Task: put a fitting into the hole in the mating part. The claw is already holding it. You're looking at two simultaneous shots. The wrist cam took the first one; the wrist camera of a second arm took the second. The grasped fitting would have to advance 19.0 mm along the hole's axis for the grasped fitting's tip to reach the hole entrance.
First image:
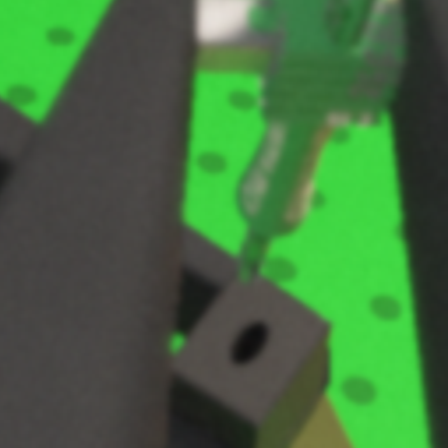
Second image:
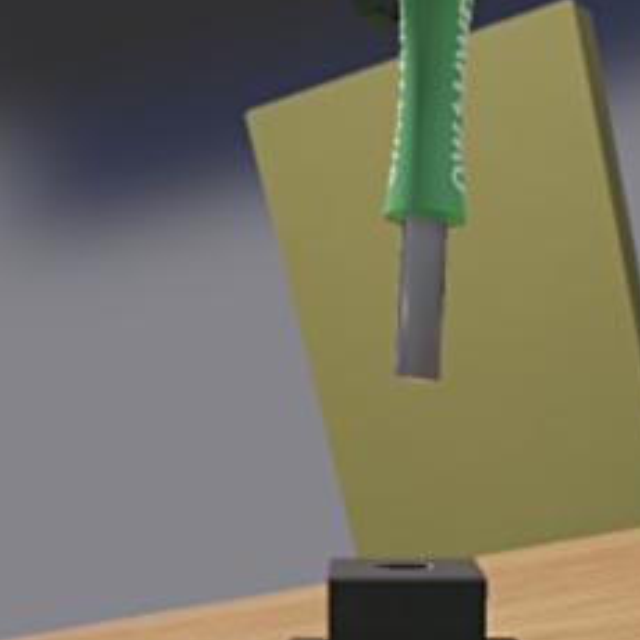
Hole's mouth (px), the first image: [249, 342]
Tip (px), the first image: [249, 262]
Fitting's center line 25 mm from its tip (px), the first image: [287, 155]
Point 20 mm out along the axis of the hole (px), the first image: [259, 253]
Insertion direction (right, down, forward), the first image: [-0.04, 0.65, 0.76]
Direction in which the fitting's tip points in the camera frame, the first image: [-0.13, 0.55, 0.83]
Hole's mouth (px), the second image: [404, 566]
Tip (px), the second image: [417, 380]
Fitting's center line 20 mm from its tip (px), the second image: [427, 176]
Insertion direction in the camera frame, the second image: [0.00, 0.98, 0.22]
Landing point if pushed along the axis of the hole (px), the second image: [415, 566]
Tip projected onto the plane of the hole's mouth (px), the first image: [240, 347]
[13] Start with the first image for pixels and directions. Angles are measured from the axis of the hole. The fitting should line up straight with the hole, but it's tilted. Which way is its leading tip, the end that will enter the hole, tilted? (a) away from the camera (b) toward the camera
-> a
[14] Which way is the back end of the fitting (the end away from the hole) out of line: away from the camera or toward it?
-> Toward it
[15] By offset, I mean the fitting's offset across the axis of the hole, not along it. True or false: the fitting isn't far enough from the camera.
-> True
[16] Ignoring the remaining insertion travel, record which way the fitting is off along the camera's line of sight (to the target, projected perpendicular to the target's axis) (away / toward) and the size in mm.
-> Toward, 0.7 mm
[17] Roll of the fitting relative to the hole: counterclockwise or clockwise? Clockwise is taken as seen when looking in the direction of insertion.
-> Counterclockwise
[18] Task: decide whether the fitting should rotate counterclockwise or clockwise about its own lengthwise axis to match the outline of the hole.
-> Clockwise
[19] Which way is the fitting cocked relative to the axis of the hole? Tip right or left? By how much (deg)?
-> 5.9 degrees left
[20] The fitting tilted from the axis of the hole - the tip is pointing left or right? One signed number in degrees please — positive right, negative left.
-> -5.9
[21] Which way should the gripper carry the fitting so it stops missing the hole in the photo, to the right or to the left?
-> It should carry it to the right.
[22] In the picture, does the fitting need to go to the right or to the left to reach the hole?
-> It needs to go to the right.
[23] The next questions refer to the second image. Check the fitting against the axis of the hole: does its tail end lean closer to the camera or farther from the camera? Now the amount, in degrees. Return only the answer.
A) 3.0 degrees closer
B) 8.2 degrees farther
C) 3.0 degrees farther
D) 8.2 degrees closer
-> B
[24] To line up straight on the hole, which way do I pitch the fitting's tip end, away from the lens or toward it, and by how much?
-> Away from the lens, 8.2°
